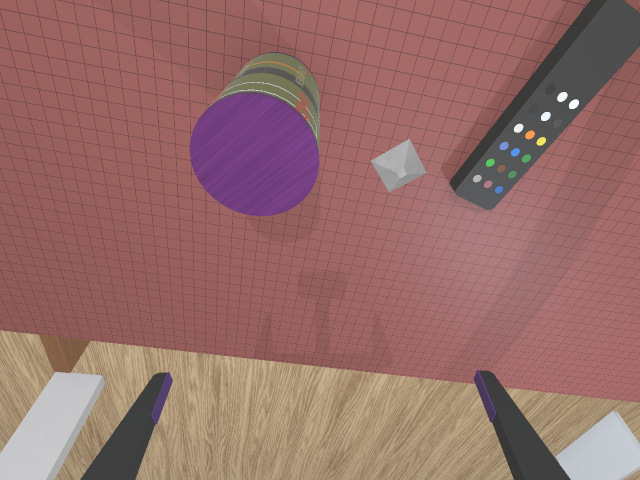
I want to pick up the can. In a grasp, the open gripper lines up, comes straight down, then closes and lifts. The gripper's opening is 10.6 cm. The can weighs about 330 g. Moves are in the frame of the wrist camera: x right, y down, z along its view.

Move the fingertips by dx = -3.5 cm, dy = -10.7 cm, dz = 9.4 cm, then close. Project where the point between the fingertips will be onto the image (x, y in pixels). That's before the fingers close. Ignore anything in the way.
(263, 142)

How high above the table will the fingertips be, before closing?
8.3 cm

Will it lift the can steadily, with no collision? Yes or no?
Yes

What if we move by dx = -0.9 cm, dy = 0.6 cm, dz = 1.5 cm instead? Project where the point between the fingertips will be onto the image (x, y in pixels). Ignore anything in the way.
(299, 376)

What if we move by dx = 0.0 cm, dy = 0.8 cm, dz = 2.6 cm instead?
(322, 370)

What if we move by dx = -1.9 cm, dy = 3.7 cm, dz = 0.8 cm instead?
(271, 468)

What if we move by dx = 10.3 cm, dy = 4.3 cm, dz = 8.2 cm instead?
(500, 396)
